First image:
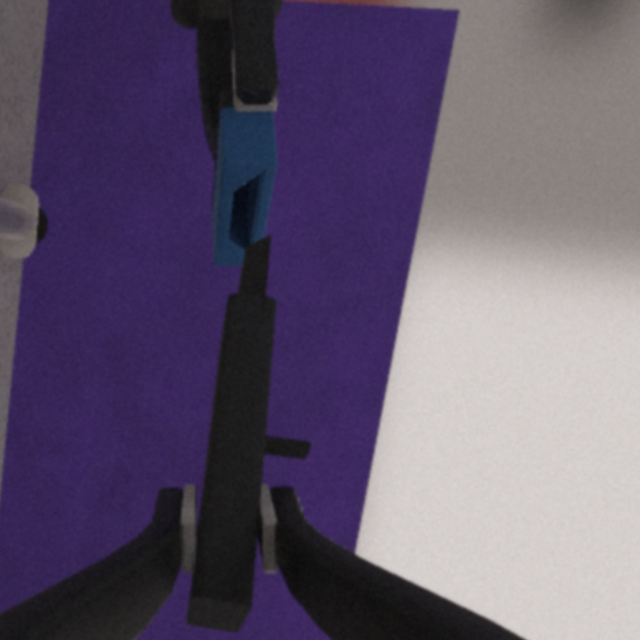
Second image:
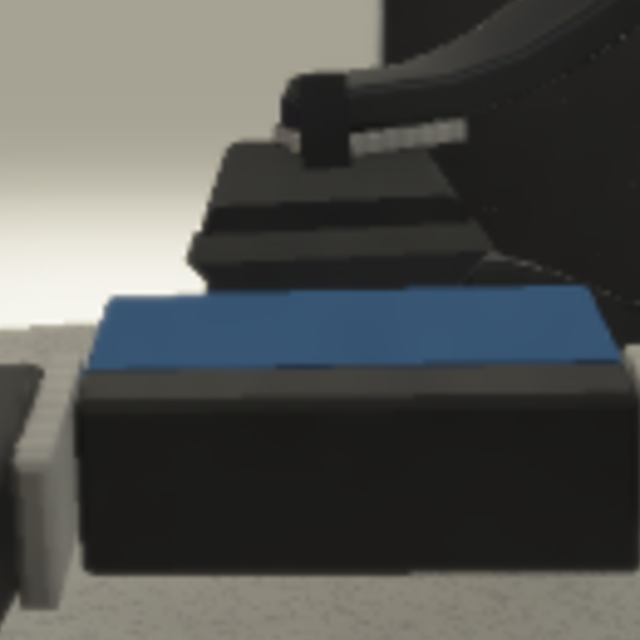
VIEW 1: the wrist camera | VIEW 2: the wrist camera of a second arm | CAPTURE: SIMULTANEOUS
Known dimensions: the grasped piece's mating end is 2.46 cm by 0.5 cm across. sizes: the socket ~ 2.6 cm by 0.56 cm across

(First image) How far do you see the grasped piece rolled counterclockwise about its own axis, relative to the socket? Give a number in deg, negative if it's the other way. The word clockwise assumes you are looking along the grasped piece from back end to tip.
-1
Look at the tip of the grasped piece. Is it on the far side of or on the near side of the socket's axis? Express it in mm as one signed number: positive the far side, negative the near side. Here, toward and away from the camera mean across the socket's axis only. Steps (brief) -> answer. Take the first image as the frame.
The first image: tip at (252, 269), socket at (242, 218)
The second image: tip at (339, 287), socket at (346, 366)
Let g be the gap along the axis, d the offset away from the first image's camera, and s the offset to the right in the first image
s ≈ 1.6 mm
In the first image it looks 11.3 mm out along the axis: 0.72 g + 0.69 d = 11.3
In the second image it looks -0.1 mm across the axis (right is positive): -0.98 d + 0.18 s = -0.1
Solving: g = 15.3 mm, d = 0.4 mm
Answer: 0.4
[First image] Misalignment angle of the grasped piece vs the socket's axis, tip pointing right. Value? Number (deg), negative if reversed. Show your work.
Tip at (252, 269)
50 mm back along its center line: (231, 469)
If it were straight, that would be at (264, 471)
The difference has a component of 32.2 px left
At about 5.2 px/mm, that's 32.2 / 5.2 = 6.2 mm
Its back end leans asin(6.2 / 50) = 7° that way, so its tip points right
Answer: 7
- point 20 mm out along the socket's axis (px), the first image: (246, 285)
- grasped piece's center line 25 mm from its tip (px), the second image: (333, 243)
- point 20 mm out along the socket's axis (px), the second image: (340, 289)
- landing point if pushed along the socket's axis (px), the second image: (343, 345)
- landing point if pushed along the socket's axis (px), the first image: (249, 218)
